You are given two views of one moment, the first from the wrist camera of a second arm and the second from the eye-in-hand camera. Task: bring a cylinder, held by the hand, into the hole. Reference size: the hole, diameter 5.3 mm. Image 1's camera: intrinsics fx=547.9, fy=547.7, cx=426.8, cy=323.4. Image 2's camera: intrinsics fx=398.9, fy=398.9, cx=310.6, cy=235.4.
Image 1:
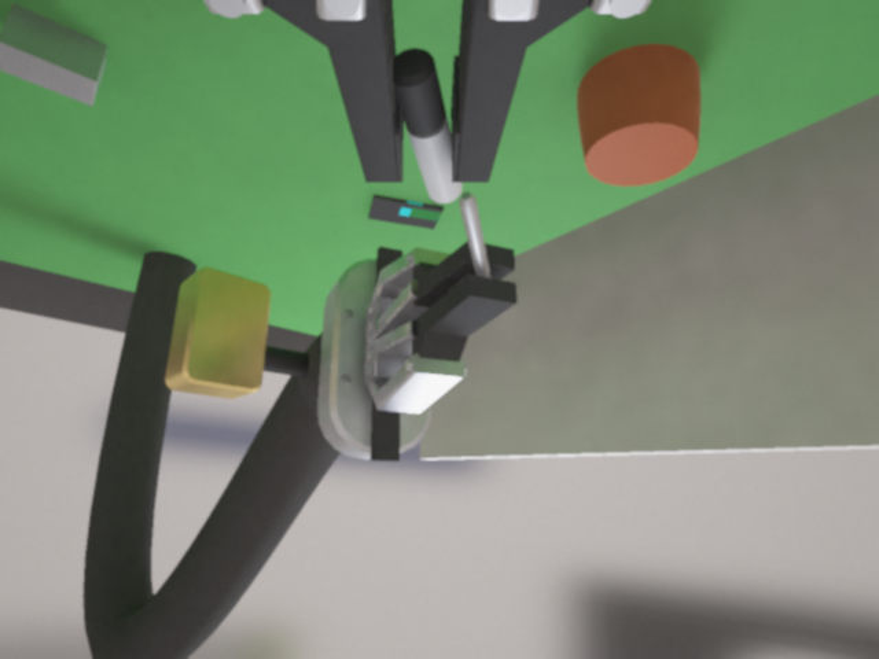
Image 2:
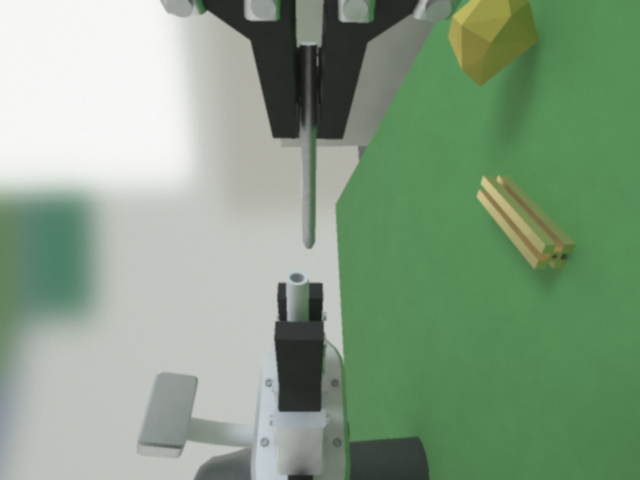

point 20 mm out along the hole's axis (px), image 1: (455, 227)
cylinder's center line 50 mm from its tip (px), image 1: (483, 273)
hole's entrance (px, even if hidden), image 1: (444, 187)
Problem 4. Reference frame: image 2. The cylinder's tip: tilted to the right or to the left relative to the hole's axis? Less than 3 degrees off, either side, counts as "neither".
neither
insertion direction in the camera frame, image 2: [-0.01, 0.81, 0.59]
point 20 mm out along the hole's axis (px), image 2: (297, 233)
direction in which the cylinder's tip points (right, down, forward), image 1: [-0.18, -0.33, -0.93]
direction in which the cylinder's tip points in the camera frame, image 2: [0.00, 0.81, 0.59]
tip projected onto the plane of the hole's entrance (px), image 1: (460, 171)
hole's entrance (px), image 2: (297, 277)
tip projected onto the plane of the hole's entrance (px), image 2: (308, 270)
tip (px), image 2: (309, 247)
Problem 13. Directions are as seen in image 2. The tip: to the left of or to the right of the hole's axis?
right
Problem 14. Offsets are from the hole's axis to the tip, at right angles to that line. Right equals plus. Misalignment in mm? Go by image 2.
4.2 mm
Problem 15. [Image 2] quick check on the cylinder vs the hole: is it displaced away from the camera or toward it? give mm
away from the camera, 3.9 mm
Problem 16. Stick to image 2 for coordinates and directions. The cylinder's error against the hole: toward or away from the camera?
Away
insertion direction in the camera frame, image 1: [-0.18, -0.32, -0.93]
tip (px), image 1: (466, 195)
